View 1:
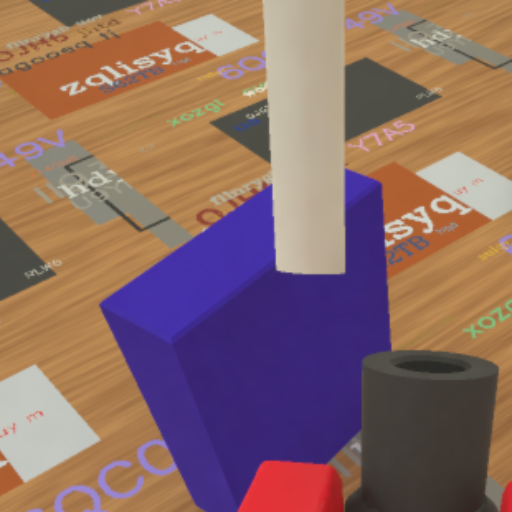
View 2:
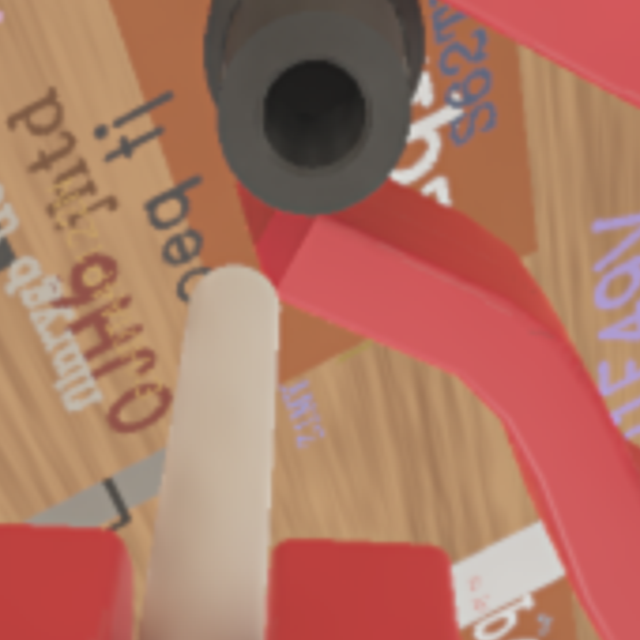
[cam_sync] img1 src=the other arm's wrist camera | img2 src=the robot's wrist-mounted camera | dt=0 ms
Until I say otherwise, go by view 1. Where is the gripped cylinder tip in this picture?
(310, 270)

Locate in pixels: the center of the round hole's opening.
(430, 363)

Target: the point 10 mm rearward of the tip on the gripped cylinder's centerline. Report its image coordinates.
(306, 118)

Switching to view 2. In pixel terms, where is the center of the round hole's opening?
(313, 117)

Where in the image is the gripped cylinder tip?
(234, 309)

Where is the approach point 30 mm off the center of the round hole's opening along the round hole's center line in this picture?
(313, 332)

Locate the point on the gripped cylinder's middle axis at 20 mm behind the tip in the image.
(217, 476)

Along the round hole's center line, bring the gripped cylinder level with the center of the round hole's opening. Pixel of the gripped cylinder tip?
(238, 266)

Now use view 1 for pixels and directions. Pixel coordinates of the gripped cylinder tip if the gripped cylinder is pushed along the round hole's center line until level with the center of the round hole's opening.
(312, 356)

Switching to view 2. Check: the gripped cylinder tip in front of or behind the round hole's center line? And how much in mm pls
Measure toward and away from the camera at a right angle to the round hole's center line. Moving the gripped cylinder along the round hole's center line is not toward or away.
9.2 mm behind

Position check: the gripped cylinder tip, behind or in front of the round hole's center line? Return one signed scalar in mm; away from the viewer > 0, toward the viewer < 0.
9.2

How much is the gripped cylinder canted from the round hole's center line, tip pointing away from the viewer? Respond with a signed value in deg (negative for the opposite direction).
-0.2

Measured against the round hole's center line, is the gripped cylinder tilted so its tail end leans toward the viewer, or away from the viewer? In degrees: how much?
0.2° away
